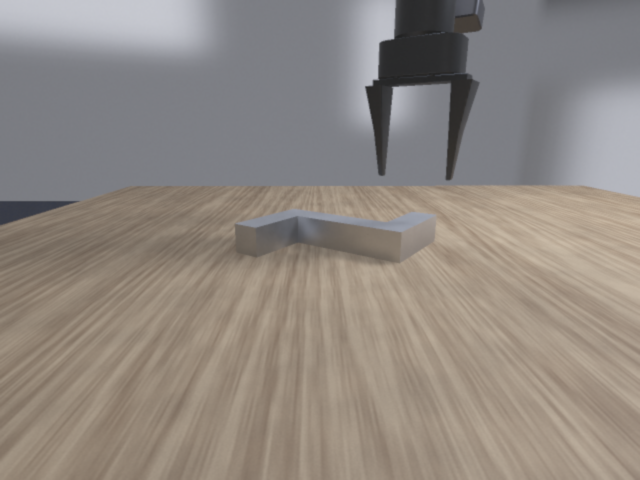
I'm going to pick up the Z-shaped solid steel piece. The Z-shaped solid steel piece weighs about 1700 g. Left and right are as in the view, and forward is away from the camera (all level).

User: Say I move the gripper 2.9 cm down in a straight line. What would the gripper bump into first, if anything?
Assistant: Nothing
